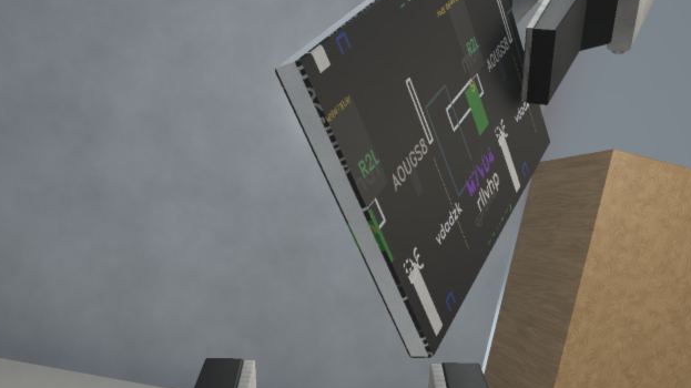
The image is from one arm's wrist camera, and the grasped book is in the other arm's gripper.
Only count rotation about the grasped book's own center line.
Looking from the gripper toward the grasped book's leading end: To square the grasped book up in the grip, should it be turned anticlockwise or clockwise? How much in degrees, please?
Anticlockwise, 21 deg
